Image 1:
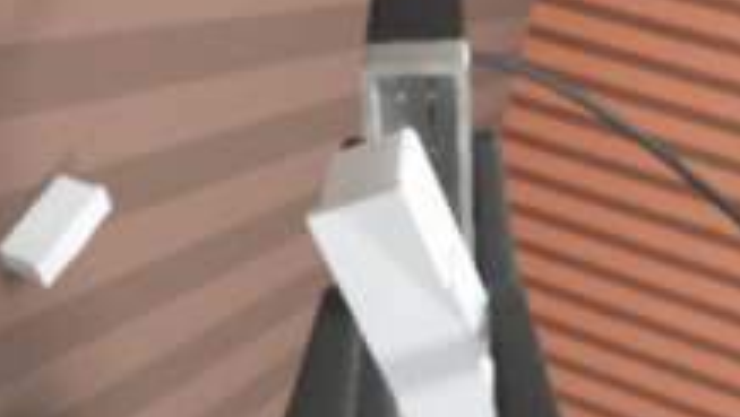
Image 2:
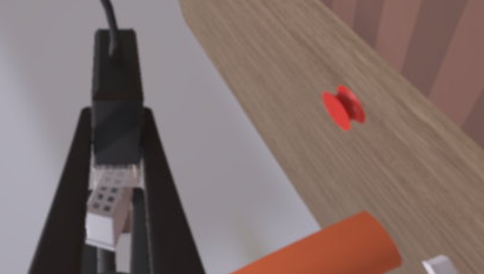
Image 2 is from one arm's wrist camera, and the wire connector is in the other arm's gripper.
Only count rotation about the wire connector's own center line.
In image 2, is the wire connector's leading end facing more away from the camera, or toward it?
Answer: toward
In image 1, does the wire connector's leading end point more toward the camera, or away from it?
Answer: away
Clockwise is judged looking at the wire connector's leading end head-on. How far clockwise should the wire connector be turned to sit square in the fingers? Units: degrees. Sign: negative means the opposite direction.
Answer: -22
